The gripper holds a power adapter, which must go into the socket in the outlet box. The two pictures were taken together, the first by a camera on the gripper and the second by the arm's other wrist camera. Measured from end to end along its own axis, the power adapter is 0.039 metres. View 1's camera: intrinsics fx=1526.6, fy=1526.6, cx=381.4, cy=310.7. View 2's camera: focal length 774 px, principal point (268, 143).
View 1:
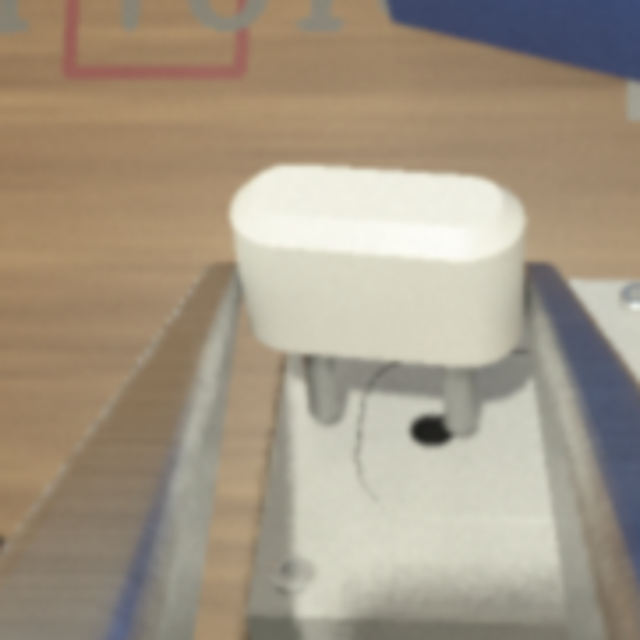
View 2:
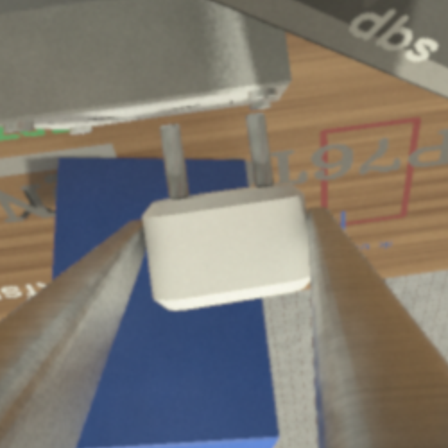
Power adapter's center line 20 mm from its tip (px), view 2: (224, 209)
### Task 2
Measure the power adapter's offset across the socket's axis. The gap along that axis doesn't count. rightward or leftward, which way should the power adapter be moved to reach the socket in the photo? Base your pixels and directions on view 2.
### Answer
leftward
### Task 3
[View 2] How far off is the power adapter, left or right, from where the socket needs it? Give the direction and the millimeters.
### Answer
14.8 mm right
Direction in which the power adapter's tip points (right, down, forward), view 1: [0.06, 0.72, 0.69]
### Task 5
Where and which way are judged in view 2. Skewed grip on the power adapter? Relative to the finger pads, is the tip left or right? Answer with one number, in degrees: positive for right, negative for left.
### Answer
-3.2
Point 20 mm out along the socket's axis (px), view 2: (156, 202)
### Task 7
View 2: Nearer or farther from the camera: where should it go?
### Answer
farther
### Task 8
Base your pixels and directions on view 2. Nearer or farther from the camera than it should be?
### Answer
nearer
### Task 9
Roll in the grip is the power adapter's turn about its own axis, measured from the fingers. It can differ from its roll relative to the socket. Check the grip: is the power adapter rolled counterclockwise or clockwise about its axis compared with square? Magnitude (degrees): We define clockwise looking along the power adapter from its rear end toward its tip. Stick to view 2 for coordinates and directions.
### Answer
10.0° clockwise
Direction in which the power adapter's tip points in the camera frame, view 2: [-0.13, -0.99, -0.01]
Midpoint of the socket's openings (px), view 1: (500, 431)
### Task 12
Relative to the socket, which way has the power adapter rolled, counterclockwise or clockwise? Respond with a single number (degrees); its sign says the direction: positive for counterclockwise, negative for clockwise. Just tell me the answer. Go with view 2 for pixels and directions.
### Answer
-5.9
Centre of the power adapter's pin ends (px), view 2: (212, 119)
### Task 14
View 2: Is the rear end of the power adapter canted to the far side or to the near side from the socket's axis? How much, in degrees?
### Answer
0.0°
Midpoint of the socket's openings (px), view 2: (143, 112)
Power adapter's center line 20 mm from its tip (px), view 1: (383, 312)
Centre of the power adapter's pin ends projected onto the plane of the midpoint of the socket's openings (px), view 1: (393, 434)
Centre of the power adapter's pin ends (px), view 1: (391, 417)
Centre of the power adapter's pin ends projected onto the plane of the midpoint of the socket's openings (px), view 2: (210, 103)
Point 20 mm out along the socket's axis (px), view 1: (500, 328)
